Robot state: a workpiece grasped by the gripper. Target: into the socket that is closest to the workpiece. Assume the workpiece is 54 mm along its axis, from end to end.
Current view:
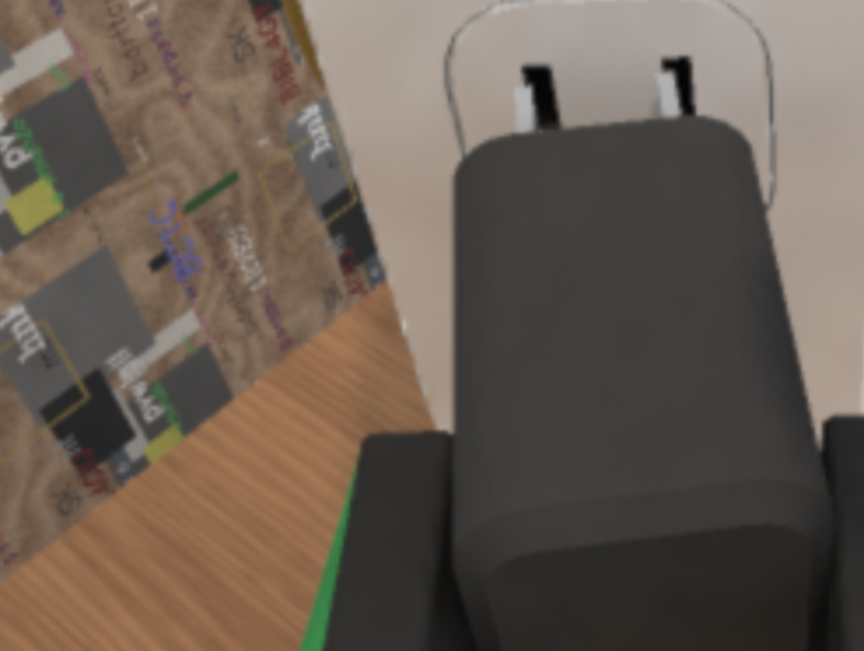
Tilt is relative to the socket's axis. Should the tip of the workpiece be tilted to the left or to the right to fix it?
The tip should be tilted to the right.
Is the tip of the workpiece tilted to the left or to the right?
The tip is tilted to the left.
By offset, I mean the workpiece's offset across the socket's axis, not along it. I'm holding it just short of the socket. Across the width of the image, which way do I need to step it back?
To the right.
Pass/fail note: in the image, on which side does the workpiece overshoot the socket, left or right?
Left
